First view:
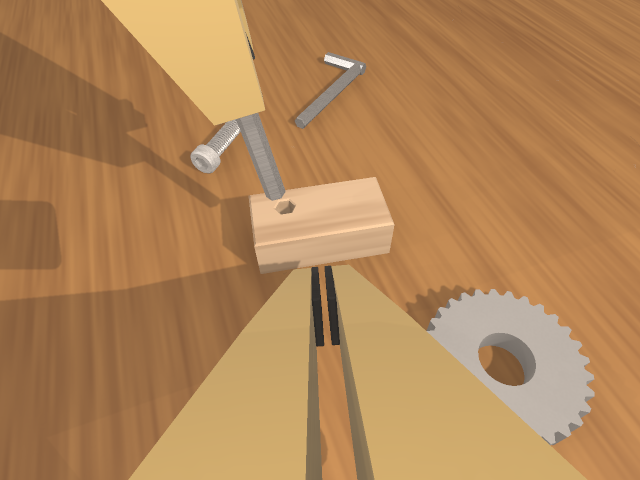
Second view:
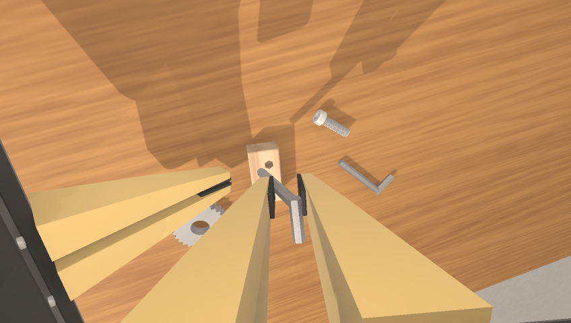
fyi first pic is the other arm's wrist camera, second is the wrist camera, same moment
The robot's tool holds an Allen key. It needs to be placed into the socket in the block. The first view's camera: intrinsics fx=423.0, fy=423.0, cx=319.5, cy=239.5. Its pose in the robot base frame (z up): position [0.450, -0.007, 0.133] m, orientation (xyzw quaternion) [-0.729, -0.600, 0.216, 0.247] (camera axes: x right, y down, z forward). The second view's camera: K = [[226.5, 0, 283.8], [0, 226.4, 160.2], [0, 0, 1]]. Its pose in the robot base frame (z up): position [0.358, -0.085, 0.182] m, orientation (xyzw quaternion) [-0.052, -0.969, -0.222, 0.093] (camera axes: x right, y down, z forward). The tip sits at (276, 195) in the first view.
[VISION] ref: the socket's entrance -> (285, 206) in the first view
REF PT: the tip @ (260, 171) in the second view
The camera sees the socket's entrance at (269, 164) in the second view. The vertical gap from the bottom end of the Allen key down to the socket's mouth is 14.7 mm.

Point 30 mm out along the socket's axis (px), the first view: (277, 141)
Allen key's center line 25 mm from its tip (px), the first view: (251, 127)
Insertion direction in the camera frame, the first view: [0.02, 0.62, 0.78]
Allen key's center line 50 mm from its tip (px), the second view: (286, 196)
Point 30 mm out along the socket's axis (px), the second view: (275, 183)
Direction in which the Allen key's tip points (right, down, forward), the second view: [-0.38, -0.22, 0.90]
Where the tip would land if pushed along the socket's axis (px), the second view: (258, 163)
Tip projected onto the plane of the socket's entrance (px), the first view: (280, 224)

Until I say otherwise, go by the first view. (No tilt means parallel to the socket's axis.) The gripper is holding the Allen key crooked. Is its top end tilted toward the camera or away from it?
away

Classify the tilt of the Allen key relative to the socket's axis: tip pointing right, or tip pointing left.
Right

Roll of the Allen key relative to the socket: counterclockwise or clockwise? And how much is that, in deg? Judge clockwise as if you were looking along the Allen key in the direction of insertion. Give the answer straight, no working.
0°

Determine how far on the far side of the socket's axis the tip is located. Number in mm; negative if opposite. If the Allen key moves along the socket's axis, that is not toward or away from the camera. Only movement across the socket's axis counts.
-8.3

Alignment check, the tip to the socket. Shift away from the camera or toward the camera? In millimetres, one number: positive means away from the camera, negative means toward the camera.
8.3
